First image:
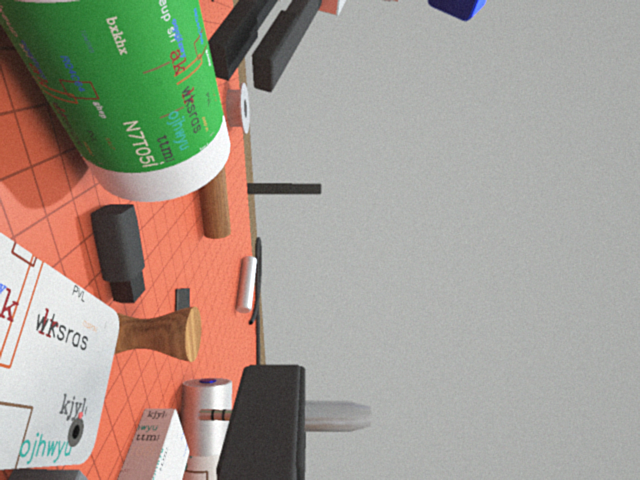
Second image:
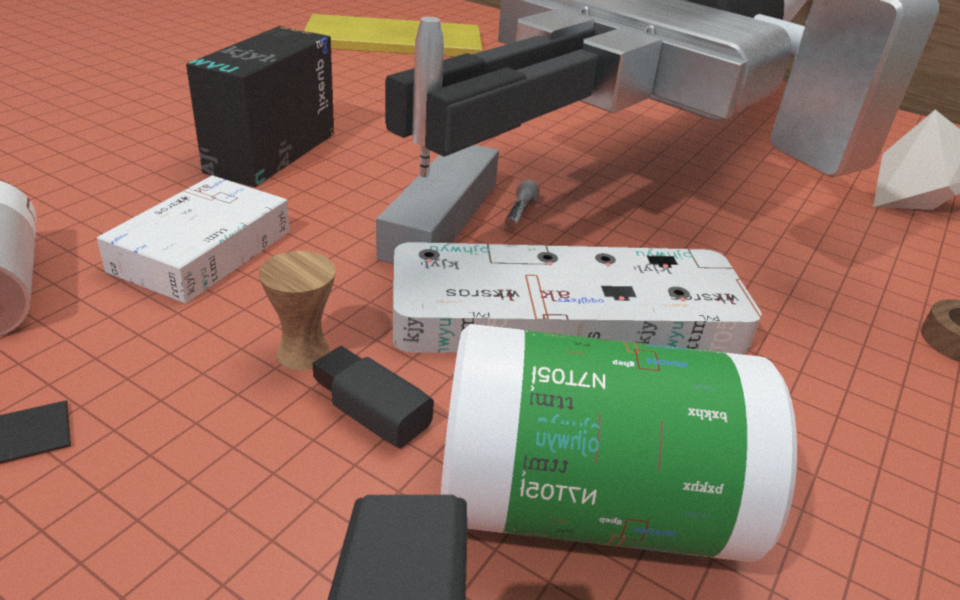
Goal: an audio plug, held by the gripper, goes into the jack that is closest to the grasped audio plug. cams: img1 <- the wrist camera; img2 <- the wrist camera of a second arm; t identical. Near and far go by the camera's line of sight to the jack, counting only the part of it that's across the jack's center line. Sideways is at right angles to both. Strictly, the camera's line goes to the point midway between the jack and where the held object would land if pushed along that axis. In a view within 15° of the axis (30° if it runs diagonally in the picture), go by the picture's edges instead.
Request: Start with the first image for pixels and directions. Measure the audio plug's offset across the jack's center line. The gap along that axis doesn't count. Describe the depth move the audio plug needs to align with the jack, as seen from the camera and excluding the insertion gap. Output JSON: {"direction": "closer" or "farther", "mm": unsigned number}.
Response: {"direction": "closer", "mm": 4}

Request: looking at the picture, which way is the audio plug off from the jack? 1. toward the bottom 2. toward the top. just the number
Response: 2
